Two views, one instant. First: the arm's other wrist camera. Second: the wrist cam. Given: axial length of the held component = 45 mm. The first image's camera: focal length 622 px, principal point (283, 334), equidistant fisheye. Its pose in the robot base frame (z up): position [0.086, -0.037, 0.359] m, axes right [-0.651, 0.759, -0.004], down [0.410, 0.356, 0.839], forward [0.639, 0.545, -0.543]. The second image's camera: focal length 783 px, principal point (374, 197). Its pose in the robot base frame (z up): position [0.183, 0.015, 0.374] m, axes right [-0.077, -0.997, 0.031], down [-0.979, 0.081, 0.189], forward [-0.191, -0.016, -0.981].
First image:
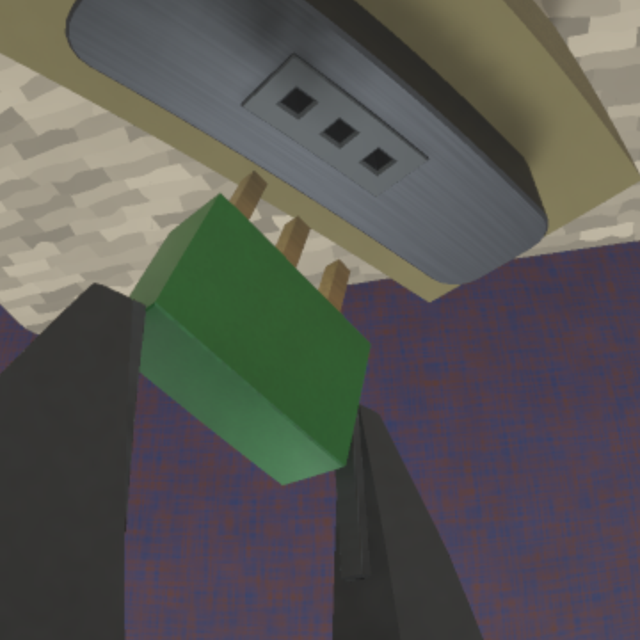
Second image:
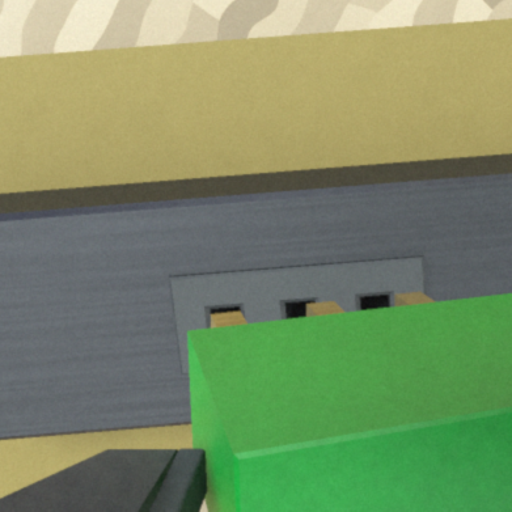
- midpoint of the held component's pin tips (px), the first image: (297, 226)
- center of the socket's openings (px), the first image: (339, 133)
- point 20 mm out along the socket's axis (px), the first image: (345, 198)
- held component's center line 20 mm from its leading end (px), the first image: (271, 293)
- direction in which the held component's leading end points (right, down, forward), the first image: [0.24, -0.69, 0.69]
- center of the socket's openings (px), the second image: (301, 317)
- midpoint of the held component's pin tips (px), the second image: (320, 315)
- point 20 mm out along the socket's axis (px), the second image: (292, 367)
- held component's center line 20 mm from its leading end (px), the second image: (373, 373)
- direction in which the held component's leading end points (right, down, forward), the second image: [-0.34, -0.16, 0.93]
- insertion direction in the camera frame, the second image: [-0.03, -0.19, 0.98]
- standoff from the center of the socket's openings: 24.3 mm
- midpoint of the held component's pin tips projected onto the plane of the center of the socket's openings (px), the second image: (326, 263)
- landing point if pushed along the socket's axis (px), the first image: (296, 144)
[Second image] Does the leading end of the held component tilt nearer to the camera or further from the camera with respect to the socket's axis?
further
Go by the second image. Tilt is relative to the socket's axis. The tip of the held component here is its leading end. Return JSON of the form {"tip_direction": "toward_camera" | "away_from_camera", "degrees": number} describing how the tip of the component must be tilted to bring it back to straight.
{"tip_direction": "toward_camera", "degrees": 4.1}
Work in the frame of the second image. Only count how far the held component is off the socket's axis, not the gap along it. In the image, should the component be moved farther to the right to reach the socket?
No
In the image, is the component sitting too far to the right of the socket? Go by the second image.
Yes
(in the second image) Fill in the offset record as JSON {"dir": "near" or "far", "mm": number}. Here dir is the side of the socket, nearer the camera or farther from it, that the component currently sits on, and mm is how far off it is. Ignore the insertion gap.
{"dir": "near", "mm": 9.3}
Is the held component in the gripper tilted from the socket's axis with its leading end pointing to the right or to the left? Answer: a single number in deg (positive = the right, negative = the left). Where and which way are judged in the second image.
-17.6
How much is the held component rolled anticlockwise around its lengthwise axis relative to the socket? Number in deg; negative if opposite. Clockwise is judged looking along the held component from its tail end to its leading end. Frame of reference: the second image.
-4.3
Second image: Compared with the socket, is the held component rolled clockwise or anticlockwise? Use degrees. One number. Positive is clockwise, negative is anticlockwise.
4.3
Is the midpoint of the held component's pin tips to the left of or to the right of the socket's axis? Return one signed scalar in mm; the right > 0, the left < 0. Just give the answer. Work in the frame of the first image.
-9.4
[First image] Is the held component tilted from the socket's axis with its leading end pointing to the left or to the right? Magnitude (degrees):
right, 12.5°
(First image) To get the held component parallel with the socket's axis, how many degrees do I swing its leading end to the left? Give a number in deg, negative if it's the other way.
12.5
